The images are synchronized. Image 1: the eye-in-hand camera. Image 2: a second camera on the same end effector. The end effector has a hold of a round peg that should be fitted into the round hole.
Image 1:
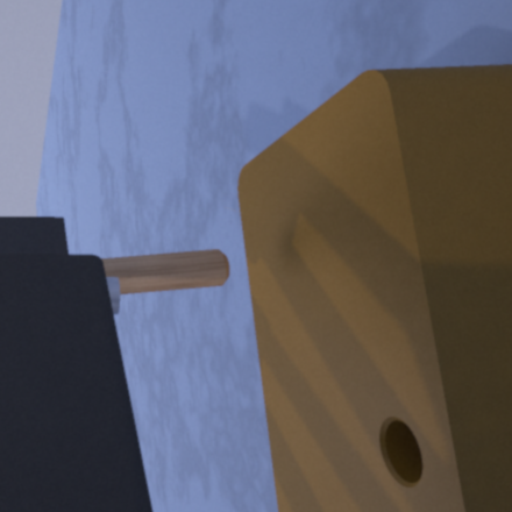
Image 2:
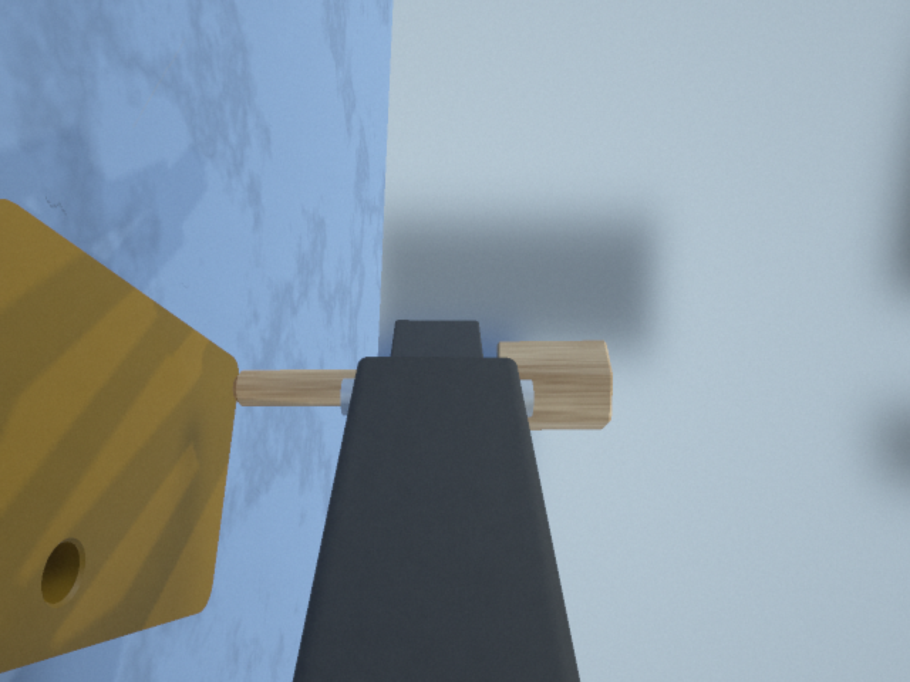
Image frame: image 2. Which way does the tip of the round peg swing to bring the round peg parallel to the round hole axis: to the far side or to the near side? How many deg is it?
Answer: near side, 1°
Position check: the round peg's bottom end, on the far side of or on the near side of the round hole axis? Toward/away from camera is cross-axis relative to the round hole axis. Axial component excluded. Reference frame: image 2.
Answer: far side
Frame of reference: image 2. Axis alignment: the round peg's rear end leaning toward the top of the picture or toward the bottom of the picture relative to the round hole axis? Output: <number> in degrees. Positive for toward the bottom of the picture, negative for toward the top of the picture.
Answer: -1
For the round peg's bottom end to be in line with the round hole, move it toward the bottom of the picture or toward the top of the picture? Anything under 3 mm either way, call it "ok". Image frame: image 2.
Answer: down
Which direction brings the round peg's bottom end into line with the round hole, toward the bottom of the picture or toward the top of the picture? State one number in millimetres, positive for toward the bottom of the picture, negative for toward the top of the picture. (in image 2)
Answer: 30.0
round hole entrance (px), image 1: (399, 451)
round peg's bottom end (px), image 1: (225, 266)
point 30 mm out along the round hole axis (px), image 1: (180, 468)
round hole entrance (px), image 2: (64, 572)
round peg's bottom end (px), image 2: (237, 388)
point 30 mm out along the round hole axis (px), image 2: (279, 579)
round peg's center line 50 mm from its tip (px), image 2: (489, 386)
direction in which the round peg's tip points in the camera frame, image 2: [-1.00, 0.01, 0.07]
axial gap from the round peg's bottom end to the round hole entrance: 8.7 mm
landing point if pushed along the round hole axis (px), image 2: (195, 387)
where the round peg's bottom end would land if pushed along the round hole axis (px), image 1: (269, 264)
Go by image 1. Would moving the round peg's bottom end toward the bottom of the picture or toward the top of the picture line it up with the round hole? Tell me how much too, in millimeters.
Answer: down, 30.4 mm
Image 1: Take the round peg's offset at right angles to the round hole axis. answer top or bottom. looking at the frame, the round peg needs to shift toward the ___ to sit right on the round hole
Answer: bottom
